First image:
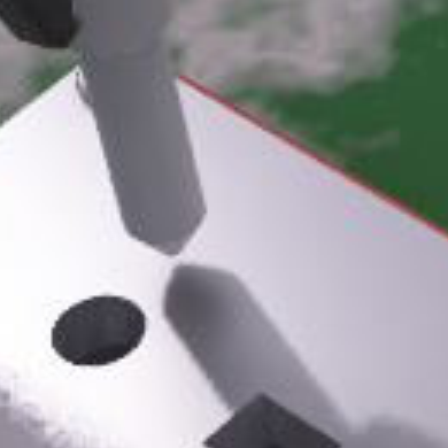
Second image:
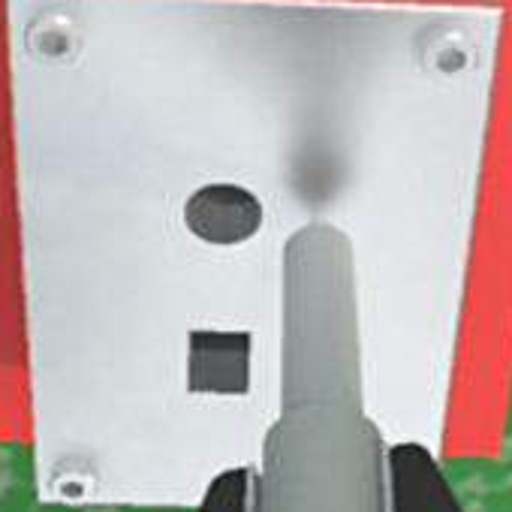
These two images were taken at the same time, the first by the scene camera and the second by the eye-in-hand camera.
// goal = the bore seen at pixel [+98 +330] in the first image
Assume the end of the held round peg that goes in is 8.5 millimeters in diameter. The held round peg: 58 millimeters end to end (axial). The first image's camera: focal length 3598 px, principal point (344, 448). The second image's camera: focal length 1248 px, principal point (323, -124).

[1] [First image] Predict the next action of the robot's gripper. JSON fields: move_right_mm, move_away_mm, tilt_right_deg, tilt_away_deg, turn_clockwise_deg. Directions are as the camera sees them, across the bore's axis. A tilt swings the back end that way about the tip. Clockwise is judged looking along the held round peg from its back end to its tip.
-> {"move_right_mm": -9.4, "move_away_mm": -6.6, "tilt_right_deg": 0, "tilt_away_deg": 0, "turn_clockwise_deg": 0}
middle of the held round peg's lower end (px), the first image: (173, 249)
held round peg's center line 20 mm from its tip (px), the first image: (136, 103)
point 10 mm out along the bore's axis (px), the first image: (77, 261)
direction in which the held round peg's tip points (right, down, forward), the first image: [0.14, 0.66, 0.74]
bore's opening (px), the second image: (223, 214)
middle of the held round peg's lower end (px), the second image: (317, 223)
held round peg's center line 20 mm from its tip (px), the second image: (320, 353)
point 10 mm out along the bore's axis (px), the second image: (217, 274)
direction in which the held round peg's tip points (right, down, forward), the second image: [-0.02, -0.44, 0.90]
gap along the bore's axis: 2 mm
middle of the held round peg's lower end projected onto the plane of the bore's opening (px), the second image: (317, 214)
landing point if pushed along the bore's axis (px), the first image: (176, 260)
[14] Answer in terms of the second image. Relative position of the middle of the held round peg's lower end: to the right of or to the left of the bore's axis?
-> right
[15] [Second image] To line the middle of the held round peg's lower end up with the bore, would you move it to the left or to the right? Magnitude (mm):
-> 11 mm left
